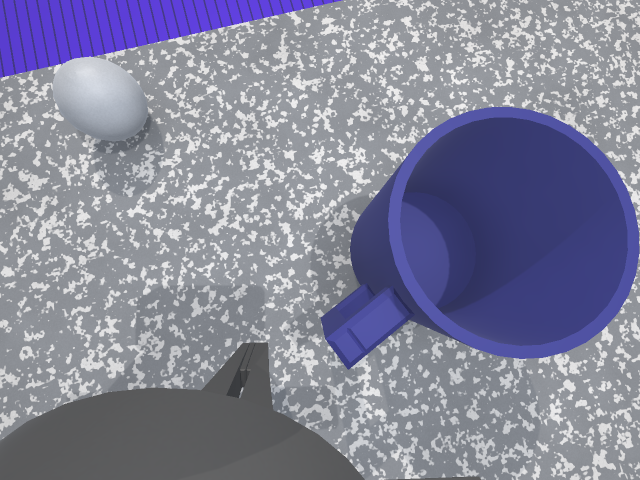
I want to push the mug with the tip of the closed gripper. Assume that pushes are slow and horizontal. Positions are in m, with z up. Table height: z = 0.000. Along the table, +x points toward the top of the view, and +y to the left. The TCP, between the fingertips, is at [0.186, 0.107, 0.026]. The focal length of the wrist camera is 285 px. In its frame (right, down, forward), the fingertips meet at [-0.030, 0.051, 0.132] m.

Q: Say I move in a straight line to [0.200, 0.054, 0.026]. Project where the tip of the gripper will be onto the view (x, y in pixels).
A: [368, 318]

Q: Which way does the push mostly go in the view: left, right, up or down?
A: right

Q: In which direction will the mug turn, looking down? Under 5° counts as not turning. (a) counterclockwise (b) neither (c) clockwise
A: a

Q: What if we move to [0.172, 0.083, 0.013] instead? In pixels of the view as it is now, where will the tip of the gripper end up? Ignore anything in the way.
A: [306, 373]

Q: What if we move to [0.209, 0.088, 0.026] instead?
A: [295, 300]
